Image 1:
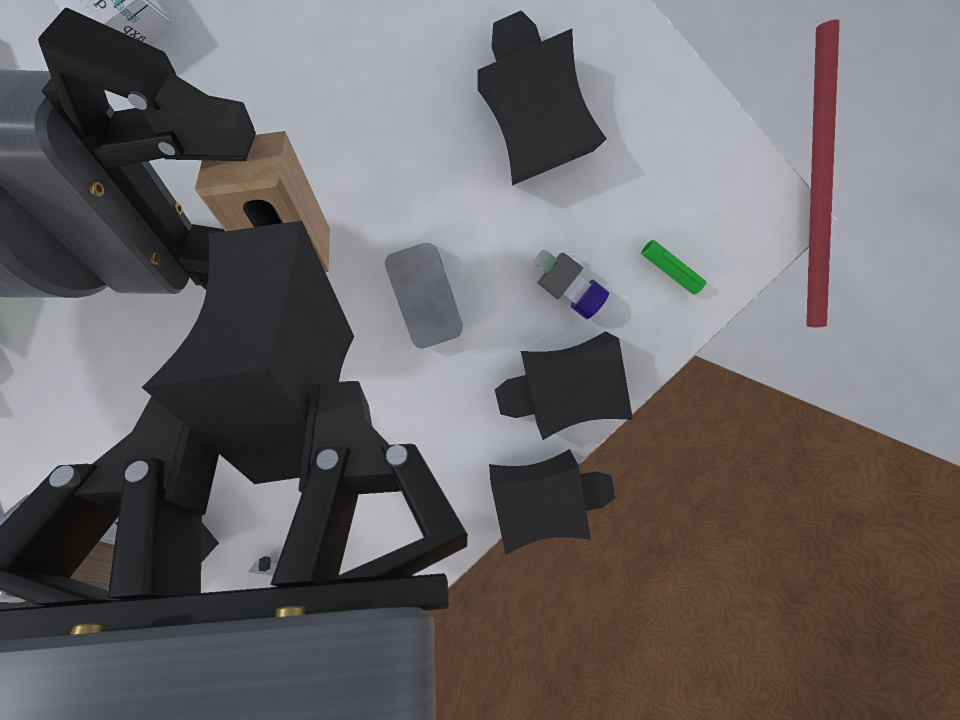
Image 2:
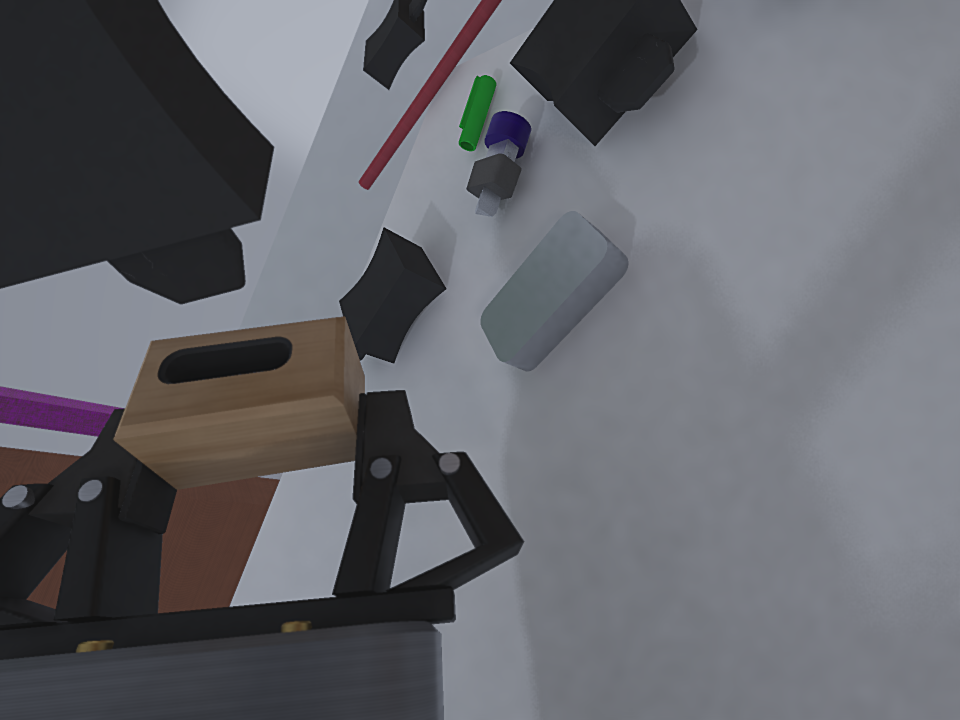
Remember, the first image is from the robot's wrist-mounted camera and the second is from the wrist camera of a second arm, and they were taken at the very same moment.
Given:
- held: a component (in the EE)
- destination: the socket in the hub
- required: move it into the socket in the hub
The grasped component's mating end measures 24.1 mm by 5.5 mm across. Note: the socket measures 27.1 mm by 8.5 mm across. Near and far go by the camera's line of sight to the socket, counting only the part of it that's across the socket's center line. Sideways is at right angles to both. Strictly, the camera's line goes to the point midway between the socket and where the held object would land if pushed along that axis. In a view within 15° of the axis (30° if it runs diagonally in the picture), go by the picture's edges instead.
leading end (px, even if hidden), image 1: (299, 252)
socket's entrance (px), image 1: (273, 232)
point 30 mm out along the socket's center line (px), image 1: (265, 298)
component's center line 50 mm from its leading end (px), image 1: (275, 363)
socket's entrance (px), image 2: (226, 359)
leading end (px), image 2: (212, 291)
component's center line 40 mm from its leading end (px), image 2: (47, 105)
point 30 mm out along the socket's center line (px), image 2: (152, 251)
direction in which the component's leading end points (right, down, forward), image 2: [0.16, 0.59, 0.79]
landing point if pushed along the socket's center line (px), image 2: (234, 327)
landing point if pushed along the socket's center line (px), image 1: (301, 228)
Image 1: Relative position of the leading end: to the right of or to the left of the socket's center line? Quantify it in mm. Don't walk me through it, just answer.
right, 9.2 mm
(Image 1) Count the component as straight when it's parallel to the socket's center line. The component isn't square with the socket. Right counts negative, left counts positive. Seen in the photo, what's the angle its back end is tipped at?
4.9°
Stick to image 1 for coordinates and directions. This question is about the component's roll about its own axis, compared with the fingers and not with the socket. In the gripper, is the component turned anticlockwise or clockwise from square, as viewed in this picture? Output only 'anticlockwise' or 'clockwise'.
anticlockwise
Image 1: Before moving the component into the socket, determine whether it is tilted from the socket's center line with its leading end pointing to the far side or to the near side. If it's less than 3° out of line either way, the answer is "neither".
far side
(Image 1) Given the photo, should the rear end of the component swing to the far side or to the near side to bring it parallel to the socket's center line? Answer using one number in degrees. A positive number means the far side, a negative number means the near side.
8.0
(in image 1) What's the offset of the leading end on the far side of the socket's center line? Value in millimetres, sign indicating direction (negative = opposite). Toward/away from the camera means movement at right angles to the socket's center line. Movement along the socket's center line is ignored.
-4.5
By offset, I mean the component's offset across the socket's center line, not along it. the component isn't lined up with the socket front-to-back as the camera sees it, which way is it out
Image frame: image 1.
forward, toward the camera
